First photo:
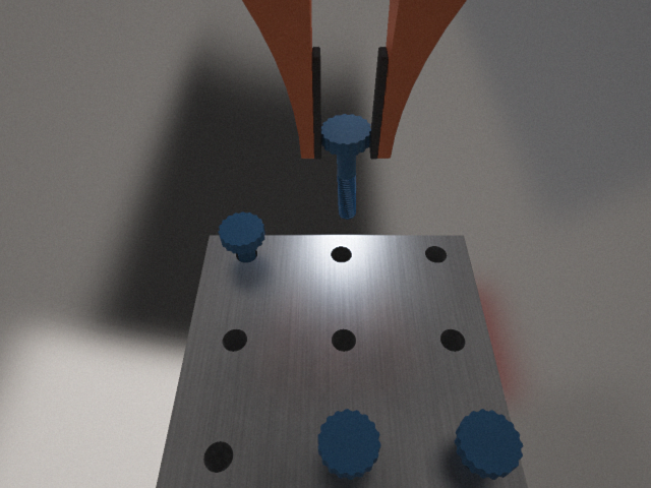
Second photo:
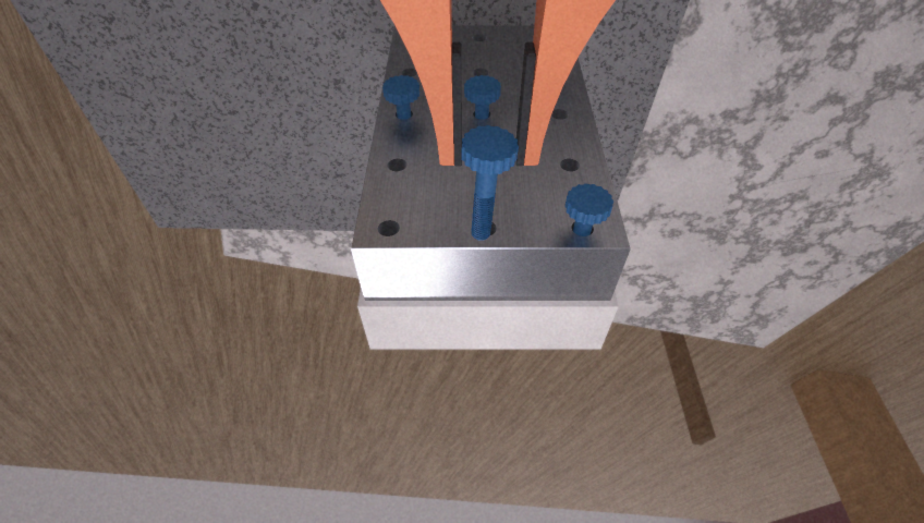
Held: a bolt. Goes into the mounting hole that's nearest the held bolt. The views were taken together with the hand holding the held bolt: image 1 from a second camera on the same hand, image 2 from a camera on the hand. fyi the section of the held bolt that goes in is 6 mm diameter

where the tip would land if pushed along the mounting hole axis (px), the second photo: (480, 252)
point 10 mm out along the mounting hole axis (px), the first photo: (342, 235)
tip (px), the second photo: (480, 233)
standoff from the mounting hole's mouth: 8.9 mm
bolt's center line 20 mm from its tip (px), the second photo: (485, 184)
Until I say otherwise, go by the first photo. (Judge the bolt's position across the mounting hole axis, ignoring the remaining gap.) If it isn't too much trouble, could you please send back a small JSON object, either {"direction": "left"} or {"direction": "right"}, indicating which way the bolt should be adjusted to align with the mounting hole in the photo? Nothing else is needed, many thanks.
{"direction": "left"}
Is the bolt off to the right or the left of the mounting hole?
It's off to the right.
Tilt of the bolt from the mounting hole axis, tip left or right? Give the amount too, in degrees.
3° right
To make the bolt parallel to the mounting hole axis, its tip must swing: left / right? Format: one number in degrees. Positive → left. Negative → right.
3
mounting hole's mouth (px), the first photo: (341, 254)
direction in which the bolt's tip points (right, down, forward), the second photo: [-0.05, 0.62, 0.78]
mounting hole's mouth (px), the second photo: (485, 228)
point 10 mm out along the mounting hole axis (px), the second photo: (486, 206)
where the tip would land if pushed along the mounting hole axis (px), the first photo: (346, 230)
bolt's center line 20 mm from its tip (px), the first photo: (346, 167)
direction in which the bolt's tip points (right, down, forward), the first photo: [0.05, 0.65, 0.76]
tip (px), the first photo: (347, 213)
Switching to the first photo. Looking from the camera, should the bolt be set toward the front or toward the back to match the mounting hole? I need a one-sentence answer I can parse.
It should be set toward the front.
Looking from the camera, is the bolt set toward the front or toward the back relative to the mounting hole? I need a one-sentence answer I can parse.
It is set toward the back.
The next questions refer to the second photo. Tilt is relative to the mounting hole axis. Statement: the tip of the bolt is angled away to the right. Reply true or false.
false
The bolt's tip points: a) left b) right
a
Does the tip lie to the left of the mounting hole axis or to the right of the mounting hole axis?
left
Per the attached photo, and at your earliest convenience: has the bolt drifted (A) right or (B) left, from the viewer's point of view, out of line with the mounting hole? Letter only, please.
B
